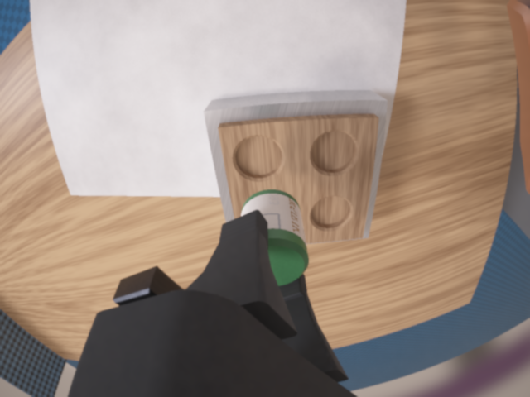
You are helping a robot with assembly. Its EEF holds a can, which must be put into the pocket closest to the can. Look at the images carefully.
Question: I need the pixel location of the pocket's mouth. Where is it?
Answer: (258,159)
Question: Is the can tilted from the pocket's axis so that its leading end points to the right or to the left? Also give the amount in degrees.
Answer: 0°
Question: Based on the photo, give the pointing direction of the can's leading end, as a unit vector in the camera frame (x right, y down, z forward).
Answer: [-0.01, -0.57, 0.82]
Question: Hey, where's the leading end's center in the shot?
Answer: (270,211)
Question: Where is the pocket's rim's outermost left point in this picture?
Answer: (235,159)
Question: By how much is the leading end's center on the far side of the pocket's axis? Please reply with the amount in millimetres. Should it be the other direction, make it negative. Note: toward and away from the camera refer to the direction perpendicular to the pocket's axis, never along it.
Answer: +2.5
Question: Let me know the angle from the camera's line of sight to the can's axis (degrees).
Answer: 38
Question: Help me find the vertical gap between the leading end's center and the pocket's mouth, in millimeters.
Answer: 54.1
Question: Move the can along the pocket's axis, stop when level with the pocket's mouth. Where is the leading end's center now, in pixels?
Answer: (268,162)
